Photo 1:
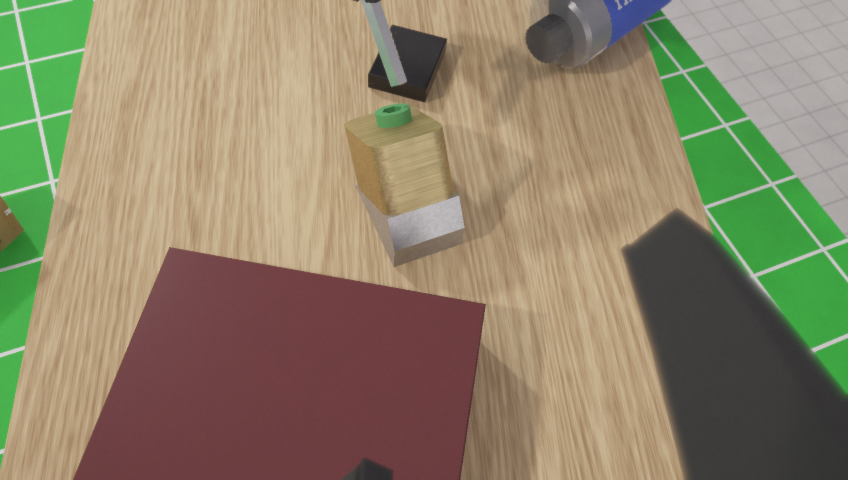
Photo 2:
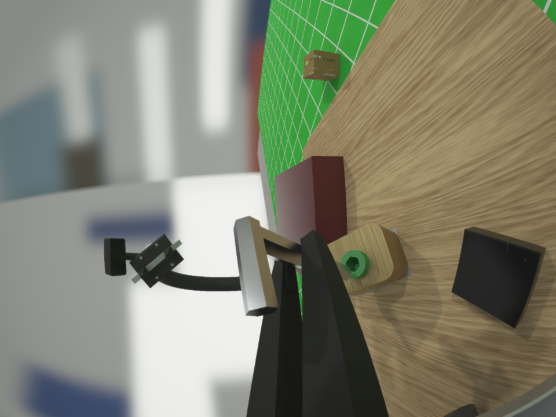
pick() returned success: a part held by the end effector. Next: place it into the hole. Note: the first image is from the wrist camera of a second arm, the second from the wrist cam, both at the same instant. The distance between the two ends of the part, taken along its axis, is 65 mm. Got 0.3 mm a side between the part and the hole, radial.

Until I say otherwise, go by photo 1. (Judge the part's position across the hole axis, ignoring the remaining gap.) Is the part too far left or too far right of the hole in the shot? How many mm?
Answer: Right, 5.0 mm

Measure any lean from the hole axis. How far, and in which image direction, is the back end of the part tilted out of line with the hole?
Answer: 8° to the left

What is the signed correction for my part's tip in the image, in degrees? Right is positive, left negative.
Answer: -8°

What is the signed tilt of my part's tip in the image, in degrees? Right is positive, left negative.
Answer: 8°

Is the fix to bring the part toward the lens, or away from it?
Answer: Toward the lens, 1.0 mm.

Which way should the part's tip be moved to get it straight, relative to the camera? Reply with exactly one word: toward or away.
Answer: away

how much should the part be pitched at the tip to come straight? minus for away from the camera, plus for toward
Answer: -6°

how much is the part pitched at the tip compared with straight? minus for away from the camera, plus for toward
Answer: +6°
